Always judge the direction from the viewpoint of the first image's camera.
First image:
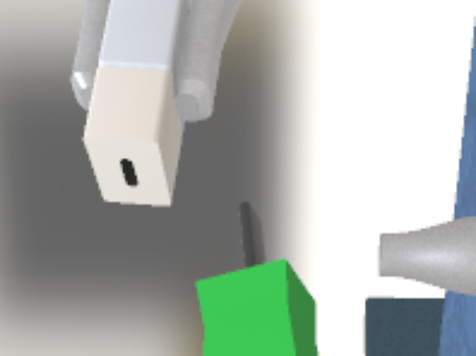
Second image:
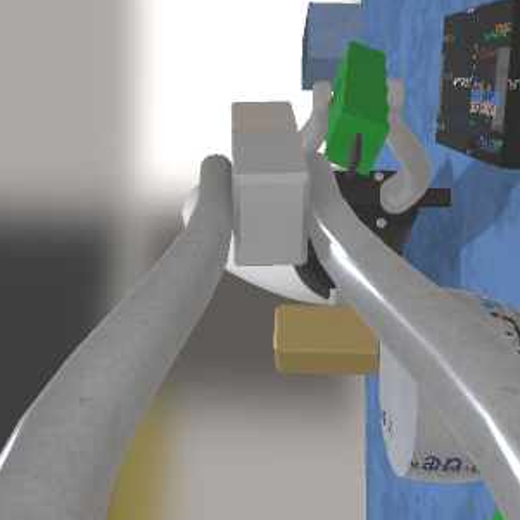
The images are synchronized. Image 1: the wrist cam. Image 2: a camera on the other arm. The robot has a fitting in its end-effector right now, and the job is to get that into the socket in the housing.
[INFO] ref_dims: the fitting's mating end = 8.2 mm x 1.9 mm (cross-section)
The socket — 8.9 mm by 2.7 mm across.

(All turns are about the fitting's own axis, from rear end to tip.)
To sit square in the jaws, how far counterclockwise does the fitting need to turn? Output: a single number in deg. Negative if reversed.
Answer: -21
